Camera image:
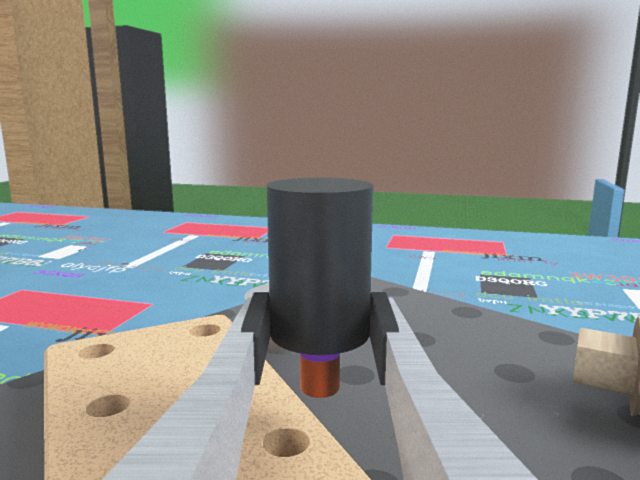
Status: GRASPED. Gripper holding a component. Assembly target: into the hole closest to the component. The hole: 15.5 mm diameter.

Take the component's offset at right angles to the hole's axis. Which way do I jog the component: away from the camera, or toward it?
toward

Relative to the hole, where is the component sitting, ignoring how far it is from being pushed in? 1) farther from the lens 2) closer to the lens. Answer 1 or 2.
1

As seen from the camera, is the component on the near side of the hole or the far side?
far

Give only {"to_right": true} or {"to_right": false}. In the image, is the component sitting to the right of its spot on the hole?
{"to_right": true}

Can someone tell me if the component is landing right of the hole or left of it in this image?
It's landing right of it.
